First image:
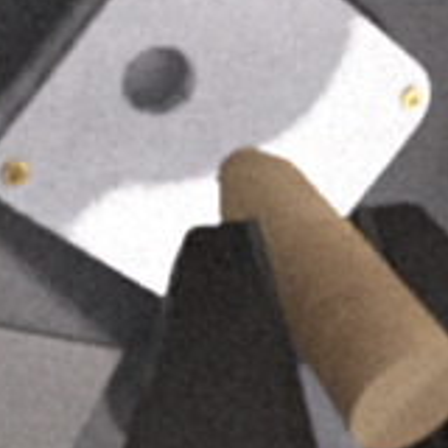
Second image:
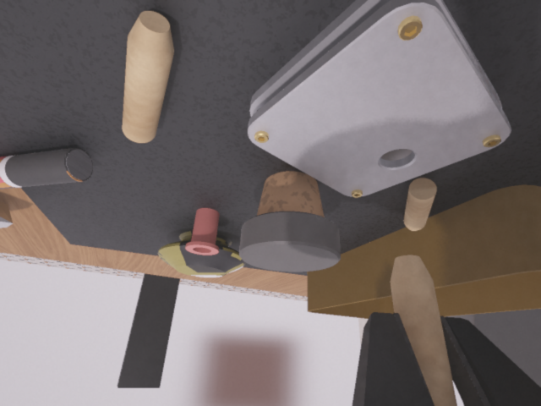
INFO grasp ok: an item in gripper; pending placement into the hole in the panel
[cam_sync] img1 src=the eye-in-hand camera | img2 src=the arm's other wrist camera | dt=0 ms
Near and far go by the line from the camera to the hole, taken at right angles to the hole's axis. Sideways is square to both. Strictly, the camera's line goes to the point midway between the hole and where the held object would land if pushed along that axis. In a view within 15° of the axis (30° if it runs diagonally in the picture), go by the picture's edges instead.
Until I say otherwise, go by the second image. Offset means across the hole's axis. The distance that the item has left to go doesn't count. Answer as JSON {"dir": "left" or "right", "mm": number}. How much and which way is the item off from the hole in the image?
{"dir": "left", "mm": 1.8}
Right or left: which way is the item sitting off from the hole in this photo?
left
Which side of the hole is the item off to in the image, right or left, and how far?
Left, 1.8 mm
